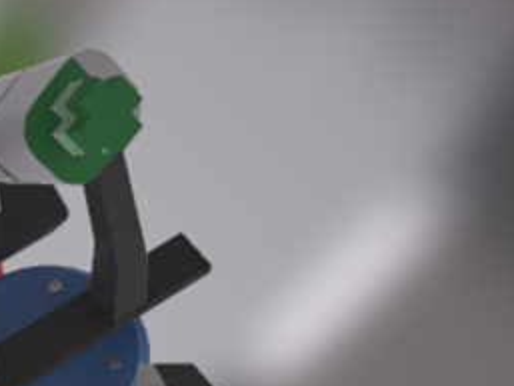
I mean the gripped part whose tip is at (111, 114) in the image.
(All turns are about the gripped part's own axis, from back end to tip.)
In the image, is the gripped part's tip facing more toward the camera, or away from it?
Toward
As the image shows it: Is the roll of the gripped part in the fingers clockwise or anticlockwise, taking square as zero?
Anticlockwise
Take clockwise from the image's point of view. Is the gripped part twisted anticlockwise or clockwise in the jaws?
Anticlockwise
